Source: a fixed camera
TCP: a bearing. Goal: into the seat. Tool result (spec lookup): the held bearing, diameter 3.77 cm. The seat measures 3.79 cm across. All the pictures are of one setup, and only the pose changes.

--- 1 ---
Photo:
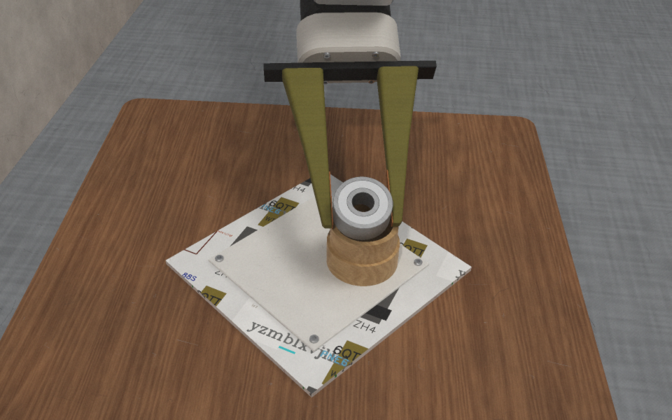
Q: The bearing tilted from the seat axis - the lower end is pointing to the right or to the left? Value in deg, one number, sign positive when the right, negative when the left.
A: -3
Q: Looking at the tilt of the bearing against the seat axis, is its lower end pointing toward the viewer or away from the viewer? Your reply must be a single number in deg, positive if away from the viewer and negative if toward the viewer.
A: 20
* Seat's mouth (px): (364, 221)

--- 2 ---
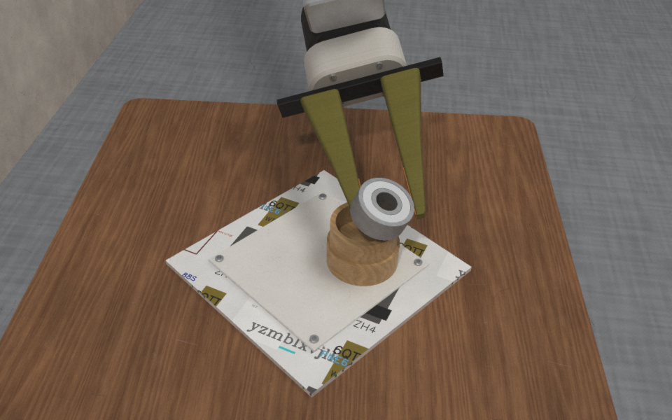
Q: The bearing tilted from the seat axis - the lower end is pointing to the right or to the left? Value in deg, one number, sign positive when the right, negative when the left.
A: -18
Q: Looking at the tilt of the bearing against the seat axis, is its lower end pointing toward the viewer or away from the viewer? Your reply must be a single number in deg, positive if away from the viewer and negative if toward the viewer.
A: 11
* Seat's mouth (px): (364, 221)

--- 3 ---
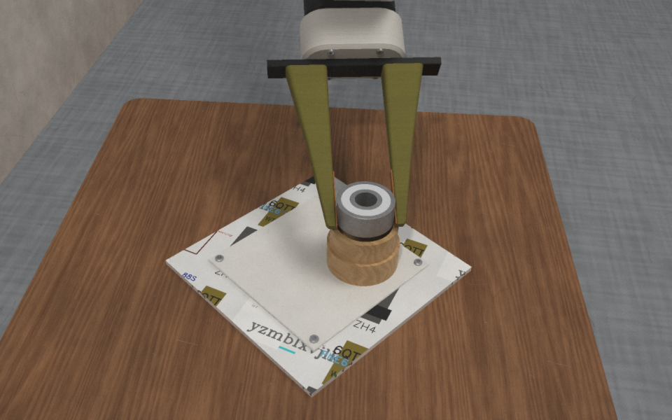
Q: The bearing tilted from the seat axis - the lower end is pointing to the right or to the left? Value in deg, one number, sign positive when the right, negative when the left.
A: 0
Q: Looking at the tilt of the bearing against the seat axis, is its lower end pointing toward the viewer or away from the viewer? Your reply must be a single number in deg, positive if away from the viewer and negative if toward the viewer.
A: 0
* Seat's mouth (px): (364, 221)

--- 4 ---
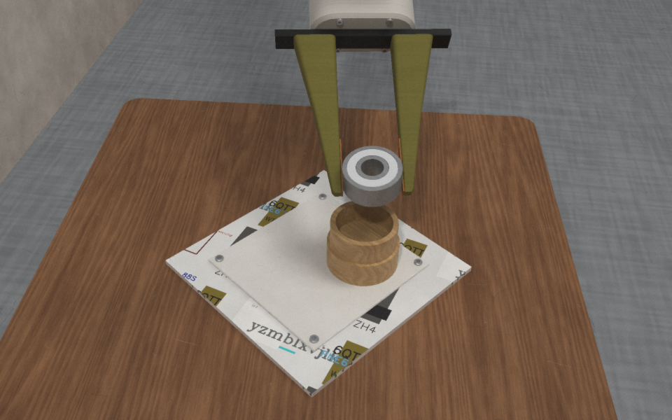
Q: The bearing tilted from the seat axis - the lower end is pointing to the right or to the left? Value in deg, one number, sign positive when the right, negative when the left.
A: 2
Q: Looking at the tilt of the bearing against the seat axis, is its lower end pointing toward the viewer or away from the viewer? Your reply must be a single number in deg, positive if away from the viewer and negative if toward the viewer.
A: 10
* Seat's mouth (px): (364, 221)

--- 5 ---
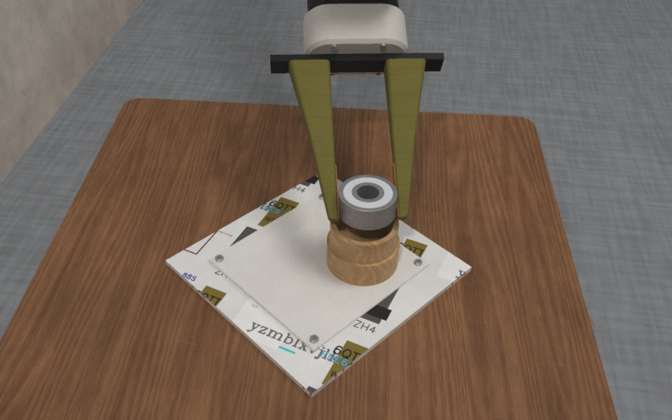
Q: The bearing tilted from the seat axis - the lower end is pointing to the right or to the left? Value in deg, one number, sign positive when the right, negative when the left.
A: 1
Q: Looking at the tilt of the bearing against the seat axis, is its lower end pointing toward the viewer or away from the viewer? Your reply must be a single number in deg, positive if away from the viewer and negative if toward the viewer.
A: -1
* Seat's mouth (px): (364, 221)

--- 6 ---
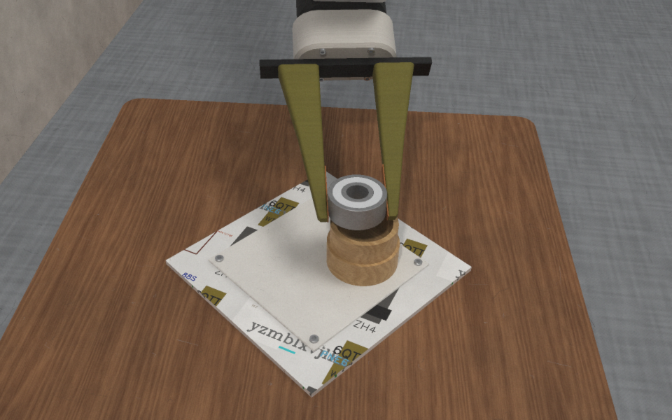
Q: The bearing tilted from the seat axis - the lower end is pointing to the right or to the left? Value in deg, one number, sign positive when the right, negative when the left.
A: 0
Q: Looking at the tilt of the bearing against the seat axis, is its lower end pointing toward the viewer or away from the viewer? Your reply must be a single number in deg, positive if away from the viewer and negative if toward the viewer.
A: -1
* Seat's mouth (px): (364, 221)

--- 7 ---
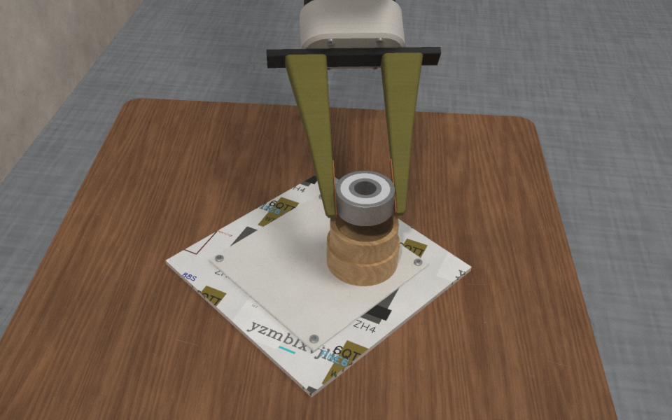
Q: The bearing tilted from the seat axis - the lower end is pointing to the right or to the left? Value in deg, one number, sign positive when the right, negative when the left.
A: 1
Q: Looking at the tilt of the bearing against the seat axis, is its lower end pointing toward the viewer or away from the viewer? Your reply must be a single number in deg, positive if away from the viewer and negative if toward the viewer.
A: -1
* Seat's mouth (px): (364, 221)

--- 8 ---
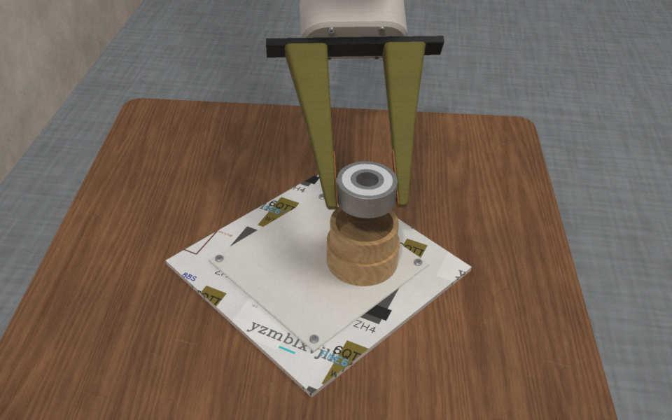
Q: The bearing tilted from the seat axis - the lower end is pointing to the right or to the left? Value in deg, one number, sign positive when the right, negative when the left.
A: 0
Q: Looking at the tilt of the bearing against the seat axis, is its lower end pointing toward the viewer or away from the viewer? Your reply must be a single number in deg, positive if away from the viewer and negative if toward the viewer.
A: 0
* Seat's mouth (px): (364, 221)
